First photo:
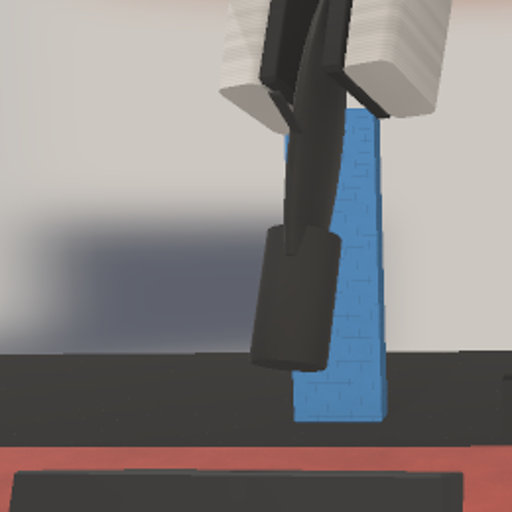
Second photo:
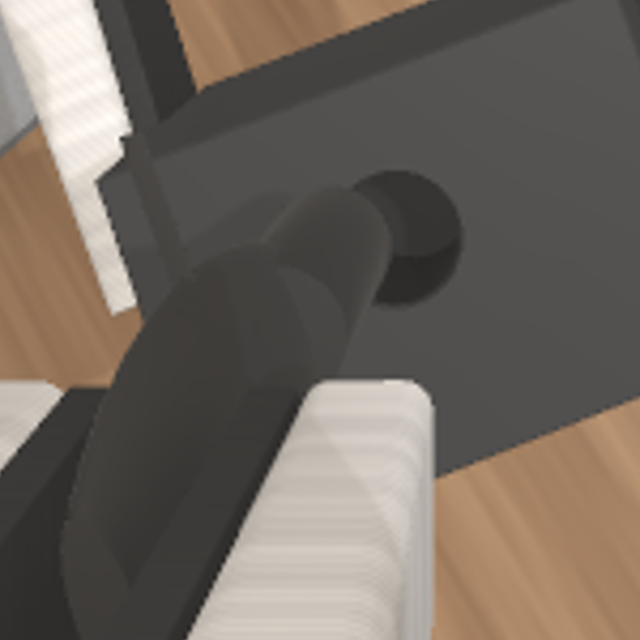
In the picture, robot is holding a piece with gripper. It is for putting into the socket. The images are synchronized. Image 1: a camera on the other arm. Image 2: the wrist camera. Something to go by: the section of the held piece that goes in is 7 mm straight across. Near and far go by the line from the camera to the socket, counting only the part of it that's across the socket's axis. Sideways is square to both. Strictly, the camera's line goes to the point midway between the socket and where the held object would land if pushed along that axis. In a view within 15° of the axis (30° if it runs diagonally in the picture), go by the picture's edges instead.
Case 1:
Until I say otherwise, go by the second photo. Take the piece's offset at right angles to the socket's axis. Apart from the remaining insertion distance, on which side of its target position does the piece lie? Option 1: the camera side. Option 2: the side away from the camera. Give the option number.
1
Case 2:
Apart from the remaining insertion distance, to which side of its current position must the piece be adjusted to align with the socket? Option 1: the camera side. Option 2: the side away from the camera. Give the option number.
2
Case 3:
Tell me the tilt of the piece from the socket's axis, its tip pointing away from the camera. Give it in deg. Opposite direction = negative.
-4
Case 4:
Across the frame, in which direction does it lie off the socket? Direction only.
left
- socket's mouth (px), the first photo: (277, 471)
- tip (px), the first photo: (288, 365)
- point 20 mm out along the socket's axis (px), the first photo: (292, 262)
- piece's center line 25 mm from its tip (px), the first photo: (320, 117)
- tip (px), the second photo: (330, 245)
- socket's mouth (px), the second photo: (394, 239)
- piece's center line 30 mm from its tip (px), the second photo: (163, 528)
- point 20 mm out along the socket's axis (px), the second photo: (337, 362)
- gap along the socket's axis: 9.4 mm
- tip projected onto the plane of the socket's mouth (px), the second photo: (358, 198)
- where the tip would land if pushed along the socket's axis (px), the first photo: (281, 471)
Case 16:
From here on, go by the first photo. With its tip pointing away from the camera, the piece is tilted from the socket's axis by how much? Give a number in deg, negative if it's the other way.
-1
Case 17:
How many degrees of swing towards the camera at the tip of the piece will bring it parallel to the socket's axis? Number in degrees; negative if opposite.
-1
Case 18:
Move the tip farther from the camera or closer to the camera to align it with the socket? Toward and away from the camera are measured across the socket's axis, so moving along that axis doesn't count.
farther
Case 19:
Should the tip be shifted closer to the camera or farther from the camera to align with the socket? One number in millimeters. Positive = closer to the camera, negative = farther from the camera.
-3.4
